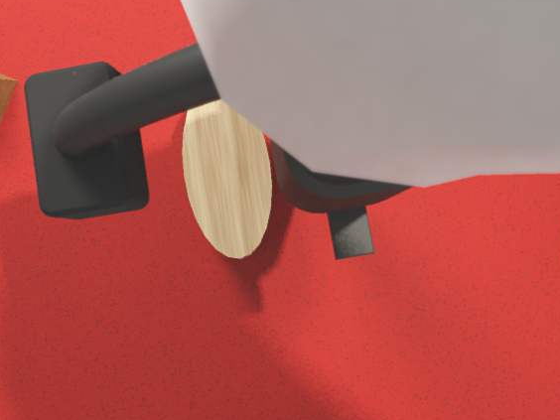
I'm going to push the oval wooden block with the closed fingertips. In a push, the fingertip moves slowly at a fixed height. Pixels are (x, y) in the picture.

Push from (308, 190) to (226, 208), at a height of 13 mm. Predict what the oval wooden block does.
It slides, and turns clockwise by about 35° (seen from above).
